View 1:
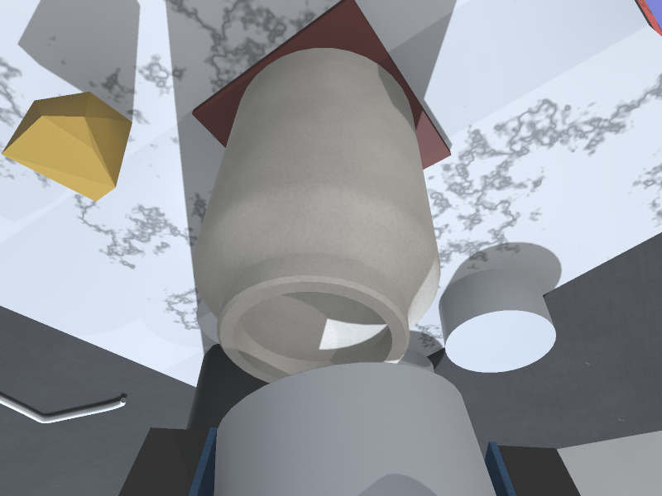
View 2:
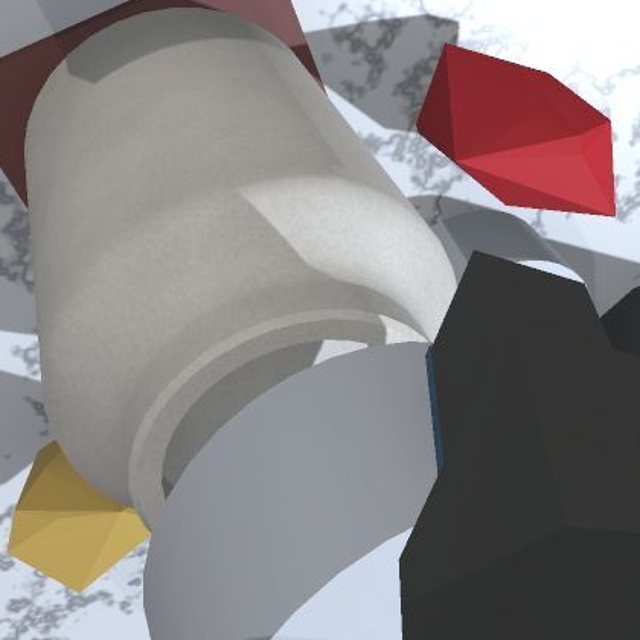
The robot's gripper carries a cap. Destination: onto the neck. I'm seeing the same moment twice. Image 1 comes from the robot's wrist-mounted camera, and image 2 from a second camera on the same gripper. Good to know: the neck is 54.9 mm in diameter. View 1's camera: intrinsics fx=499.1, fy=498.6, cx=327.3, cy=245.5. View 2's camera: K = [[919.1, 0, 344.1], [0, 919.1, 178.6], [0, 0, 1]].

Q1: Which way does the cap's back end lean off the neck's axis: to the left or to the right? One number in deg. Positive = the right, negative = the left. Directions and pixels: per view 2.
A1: 4

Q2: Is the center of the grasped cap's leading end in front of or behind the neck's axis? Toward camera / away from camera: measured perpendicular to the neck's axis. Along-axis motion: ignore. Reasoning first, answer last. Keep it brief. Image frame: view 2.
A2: View 2: leading end at [369, 540], neck at [301, 452]
View 1: leading end at [342, 431], neck at [312, 343]
Let g be the gap along the axis, d the offset away from view 2's camera, and s the offset to the right in view 2
s ≈ 4.3 mm
In view 2 it looks 14.2 mm out along the axis: 0.74 g + 0.67 d - 0.01 s = 14.2
In view 1 it looks 8.5 mm across the axis (right is positive): -0.82 d + 0.57 s = 8.5
Solving: g = 25.9 mm, d = -7.4 mm
Answer: In front

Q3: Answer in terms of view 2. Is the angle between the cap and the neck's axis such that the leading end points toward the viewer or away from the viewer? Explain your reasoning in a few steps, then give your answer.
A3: If it were straight, the cap would be seen about 54° from end-on
It's seen about 47° from end-on
Its back end leans 54 - 47 = 7° toward the viewer, so its leading end points away from the viewer
Answer: Away
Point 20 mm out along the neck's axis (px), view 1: [309, 408]
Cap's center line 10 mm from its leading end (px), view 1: [348, 472]
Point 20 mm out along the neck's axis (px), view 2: [340, 550]
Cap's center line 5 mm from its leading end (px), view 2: [383, 566]
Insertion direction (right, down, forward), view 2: [-0.32, -0.47, 0.82]
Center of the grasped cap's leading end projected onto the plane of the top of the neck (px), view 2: [313, 411]
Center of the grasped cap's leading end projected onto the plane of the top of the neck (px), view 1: [342, 343]
